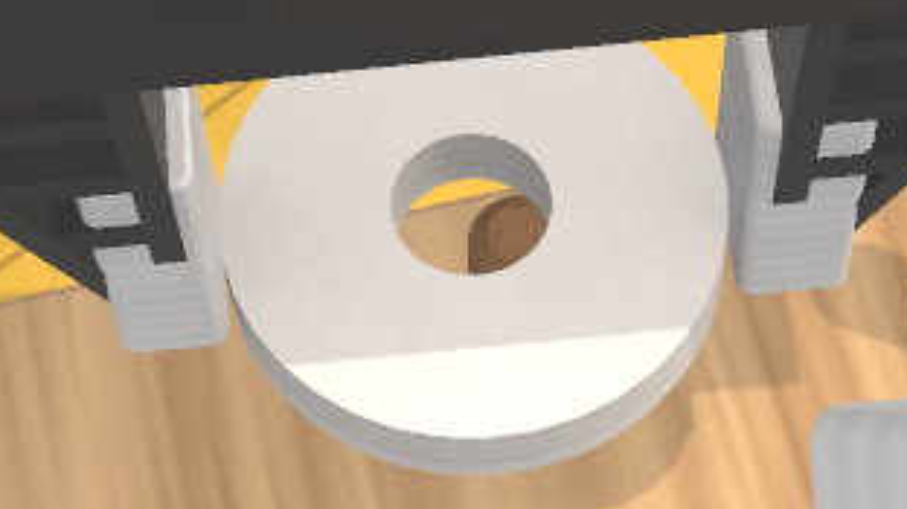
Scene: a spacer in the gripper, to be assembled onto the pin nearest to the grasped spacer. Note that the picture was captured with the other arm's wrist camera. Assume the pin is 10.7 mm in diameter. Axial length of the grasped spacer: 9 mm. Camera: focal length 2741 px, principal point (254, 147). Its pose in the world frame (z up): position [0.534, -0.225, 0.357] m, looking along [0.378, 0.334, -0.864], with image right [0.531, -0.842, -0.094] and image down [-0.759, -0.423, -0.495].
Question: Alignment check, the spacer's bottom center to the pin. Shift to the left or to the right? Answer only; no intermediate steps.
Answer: Right

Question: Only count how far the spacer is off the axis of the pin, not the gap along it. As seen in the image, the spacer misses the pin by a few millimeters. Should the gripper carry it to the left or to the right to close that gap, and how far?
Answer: To the right, 4.7 mm

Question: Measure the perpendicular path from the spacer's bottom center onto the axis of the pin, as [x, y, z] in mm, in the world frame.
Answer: [4.2, -3.0, 0.0]

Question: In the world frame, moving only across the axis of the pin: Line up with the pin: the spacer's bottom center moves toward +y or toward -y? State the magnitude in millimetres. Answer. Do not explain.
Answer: 3.0 mm -y

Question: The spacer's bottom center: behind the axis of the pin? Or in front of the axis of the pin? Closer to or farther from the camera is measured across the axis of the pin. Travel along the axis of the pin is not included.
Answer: In front

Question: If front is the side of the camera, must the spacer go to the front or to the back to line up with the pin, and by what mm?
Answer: To the back, 2.0 mm.

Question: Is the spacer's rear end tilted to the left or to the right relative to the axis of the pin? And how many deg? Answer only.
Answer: 0.0°

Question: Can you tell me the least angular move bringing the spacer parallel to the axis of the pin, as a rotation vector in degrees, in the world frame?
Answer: [0, 0, 0]

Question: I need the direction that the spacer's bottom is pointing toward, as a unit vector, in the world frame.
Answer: [0.00, 0.00, -1.00]

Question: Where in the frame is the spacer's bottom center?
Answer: (473, 247)

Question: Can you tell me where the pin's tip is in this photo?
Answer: (521, 233)

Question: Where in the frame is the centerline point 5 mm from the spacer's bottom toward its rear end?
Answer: (471, 222)

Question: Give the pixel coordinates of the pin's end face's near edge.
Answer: (523, 263)

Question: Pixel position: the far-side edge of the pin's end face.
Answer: (520, 203)

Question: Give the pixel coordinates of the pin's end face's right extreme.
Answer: (556, 232)

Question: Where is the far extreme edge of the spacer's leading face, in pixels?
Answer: (466, 38)

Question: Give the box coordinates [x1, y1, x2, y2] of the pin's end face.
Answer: [487, 203, 555, 263]

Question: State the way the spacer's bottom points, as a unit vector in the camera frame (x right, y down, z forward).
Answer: [0.09, 0.50, 0.86]

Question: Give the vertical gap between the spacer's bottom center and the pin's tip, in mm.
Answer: 1.2

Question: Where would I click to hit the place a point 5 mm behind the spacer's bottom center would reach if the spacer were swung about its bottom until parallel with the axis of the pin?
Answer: (471, 222)

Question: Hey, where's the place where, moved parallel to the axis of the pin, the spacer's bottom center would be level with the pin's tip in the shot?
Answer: (473, 253)
